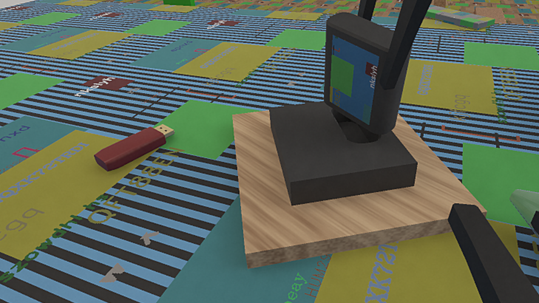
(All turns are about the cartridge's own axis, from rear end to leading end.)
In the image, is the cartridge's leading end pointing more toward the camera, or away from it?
Away
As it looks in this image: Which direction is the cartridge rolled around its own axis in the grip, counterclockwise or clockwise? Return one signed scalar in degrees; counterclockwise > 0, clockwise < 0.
33
